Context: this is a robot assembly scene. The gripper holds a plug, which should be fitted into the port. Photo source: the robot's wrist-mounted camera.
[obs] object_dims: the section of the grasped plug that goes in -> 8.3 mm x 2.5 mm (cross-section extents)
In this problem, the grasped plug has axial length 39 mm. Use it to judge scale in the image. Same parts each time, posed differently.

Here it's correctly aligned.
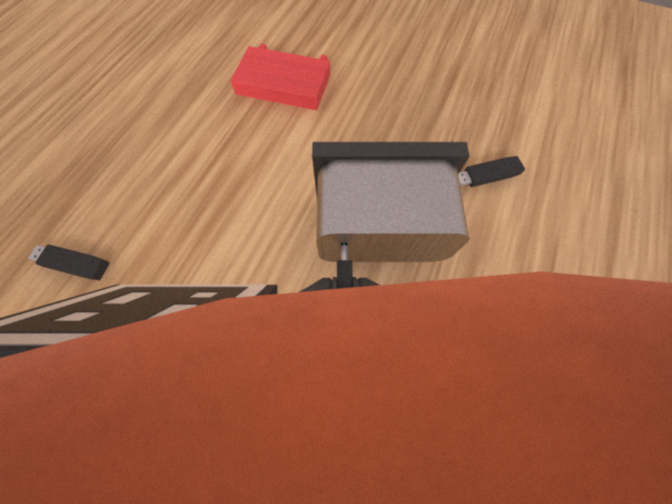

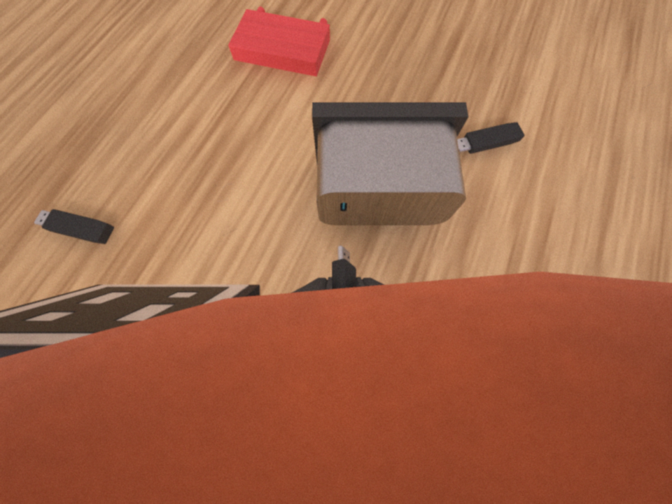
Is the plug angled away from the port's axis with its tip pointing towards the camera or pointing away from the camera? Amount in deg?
10 degrees away
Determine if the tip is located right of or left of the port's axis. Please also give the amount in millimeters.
0.1 mm left
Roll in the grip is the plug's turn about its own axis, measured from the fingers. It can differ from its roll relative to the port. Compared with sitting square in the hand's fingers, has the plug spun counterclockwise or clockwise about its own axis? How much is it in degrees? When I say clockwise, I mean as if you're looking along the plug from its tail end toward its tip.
30 degrees counterclockwise
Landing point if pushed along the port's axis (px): [343, 211]

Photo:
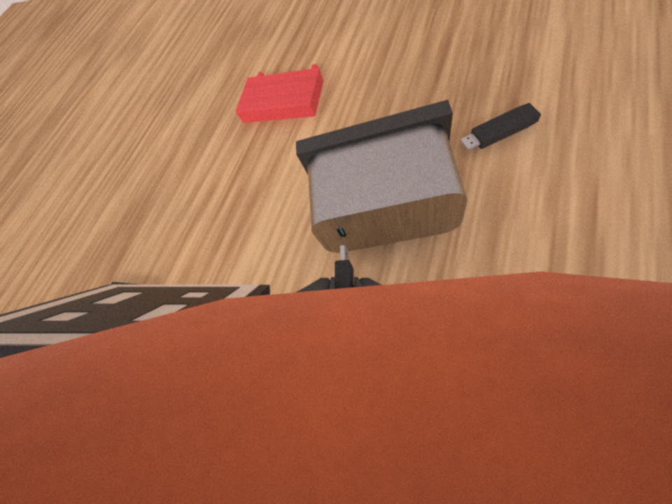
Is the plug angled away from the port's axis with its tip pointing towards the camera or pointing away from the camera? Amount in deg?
3 degrees towards
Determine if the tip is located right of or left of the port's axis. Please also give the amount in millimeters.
0.4 mm right
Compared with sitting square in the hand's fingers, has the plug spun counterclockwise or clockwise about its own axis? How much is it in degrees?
12 degrees counterclockwise
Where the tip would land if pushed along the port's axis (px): [342, 234]

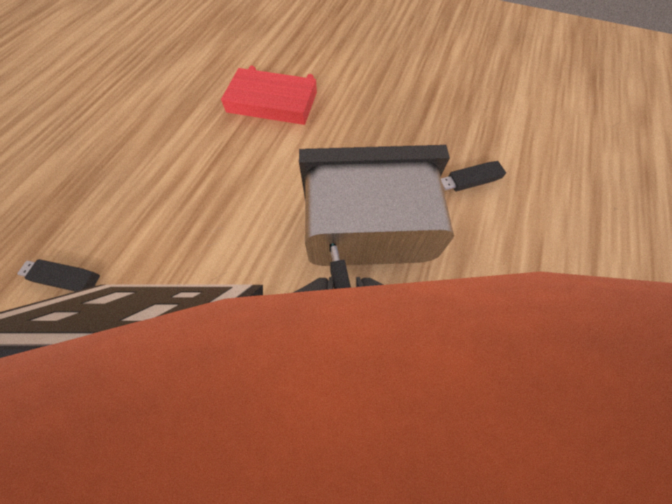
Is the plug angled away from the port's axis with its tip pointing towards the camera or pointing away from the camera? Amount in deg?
4 degrees towards
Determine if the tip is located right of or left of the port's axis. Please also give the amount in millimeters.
0.4 mm right
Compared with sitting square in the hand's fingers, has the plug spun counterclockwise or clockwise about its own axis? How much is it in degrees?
1 degree clockwise
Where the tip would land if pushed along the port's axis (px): [333, 245]

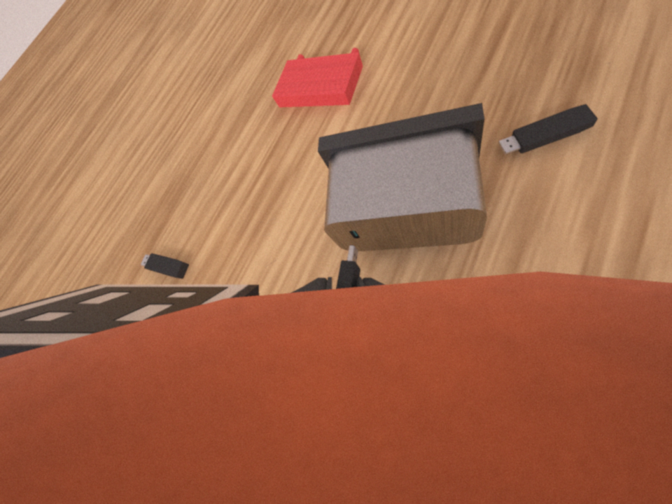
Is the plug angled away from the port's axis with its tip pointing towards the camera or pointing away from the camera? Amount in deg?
2 degrees towards
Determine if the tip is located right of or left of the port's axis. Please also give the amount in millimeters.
0.1 mm left
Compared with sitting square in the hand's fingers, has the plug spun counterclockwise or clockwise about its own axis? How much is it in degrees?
16 degrees counterclockwise
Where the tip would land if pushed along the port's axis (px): [354, 234]

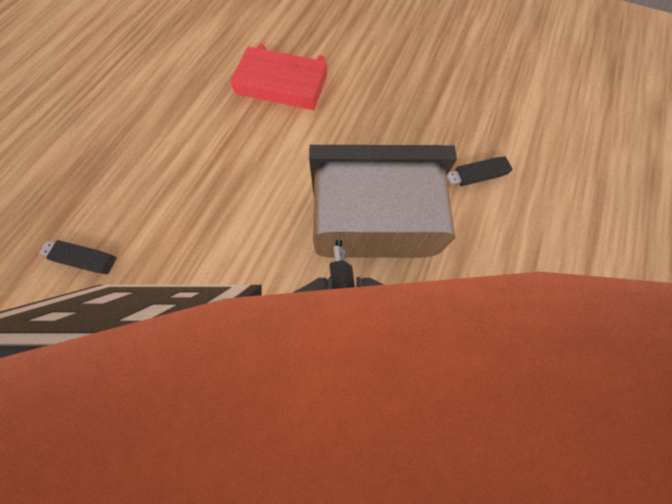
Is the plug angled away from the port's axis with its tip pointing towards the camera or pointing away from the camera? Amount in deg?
0 degrees
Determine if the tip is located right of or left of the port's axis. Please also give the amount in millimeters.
0.1 mm right
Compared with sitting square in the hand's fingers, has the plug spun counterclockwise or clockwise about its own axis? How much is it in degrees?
24 degrees counterclockwise
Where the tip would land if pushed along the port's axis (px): [339, 236]

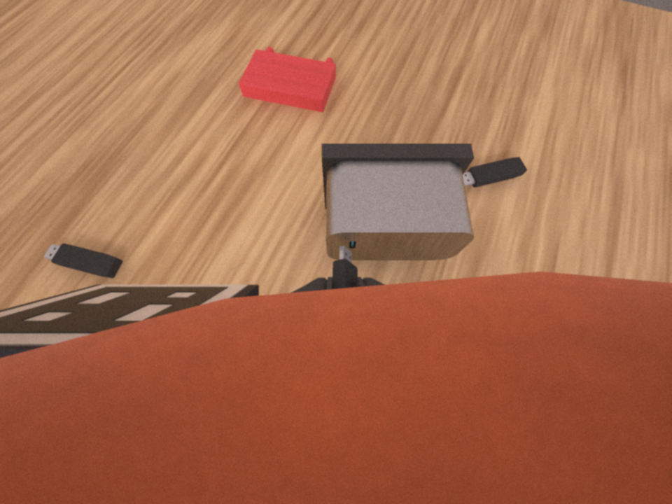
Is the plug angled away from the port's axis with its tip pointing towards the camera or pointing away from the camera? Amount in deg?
6 degrees away
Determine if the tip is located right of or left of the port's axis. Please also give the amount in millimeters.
3.0 mm left
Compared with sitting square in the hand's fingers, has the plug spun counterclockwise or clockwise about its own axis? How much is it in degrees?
31 degrees counterclockwise
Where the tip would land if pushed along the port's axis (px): [345, 243]

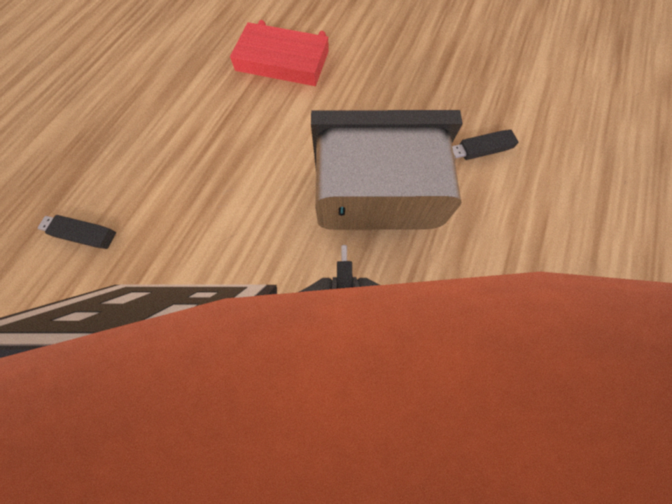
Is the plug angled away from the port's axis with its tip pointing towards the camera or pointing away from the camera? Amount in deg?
3 degrees towards
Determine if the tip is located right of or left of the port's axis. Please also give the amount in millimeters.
0.7 mm right
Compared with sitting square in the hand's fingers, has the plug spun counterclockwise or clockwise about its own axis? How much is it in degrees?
0 degrees
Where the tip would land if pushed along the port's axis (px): [343, 209]
